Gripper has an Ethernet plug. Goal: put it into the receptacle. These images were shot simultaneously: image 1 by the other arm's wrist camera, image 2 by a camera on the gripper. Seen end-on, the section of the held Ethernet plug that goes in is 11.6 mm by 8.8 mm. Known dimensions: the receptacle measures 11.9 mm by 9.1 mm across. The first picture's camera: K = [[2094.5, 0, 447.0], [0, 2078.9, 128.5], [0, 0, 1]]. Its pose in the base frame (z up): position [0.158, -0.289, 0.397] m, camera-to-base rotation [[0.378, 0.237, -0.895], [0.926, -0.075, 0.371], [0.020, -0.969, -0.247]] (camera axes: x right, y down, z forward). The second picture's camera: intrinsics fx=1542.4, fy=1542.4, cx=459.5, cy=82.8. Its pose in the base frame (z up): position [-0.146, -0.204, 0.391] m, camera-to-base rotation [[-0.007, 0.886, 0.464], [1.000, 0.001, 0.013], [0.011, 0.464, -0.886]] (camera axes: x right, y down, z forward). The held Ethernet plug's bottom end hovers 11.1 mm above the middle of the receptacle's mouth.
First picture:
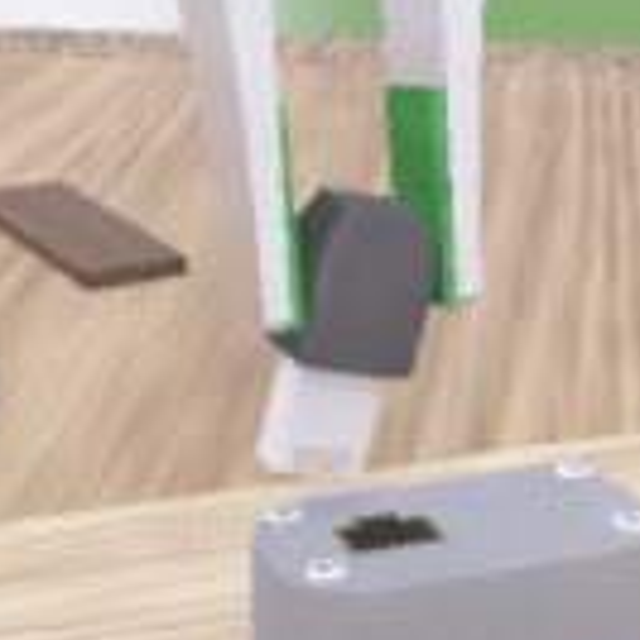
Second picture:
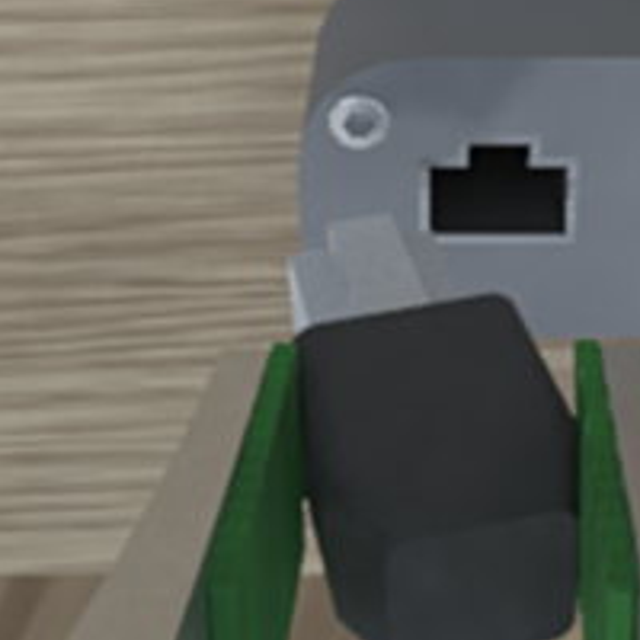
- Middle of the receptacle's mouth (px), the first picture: [389, 534]
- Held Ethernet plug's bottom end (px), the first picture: [307, 468]
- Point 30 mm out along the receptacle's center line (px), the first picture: [392, 317]
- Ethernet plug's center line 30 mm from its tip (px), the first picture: [364, 243]
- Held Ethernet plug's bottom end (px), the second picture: [361, 274]
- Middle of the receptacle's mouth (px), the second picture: [498, 200]
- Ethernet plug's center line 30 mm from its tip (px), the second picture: [460, 531]
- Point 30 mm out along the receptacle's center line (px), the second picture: [512, 431]
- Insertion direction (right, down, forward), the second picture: [-0.01, -0.46, 0.89]
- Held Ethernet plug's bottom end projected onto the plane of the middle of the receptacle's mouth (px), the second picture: [367, 201]
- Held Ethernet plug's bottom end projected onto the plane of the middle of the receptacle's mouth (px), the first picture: [306, 548]

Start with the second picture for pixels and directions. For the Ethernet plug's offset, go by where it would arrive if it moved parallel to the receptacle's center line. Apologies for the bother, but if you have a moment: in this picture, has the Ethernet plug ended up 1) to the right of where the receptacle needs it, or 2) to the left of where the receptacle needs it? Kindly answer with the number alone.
2

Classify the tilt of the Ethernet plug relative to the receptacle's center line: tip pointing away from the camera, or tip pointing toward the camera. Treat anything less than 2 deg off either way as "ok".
ok

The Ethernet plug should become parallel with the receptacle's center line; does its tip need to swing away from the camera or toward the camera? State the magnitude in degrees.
Toward, 1 deg

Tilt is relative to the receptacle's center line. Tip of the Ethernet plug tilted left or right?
Left

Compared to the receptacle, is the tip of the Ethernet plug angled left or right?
Left.

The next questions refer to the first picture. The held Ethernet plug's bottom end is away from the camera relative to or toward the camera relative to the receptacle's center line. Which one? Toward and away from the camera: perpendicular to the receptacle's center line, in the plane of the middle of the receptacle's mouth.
Toward

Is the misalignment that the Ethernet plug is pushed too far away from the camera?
No

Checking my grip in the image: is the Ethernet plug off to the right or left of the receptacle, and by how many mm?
Left, 10.6 mm

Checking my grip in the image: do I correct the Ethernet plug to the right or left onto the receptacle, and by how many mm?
Right, 10.6 mm
